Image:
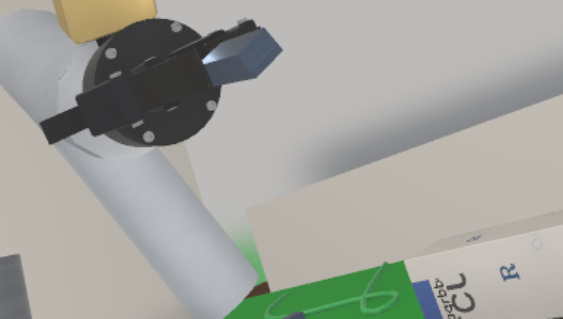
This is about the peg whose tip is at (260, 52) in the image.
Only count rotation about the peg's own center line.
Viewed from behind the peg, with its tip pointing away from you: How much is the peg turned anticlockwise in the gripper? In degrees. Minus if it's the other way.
-19
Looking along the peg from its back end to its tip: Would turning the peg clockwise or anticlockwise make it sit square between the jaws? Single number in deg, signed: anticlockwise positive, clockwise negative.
19
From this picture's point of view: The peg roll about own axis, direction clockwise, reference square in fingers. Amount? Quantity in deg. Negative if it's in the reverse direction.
-19
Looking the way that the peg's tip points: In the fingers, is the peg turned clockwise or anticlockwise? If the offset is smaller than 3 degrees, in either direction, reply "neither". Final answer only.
Clockwise
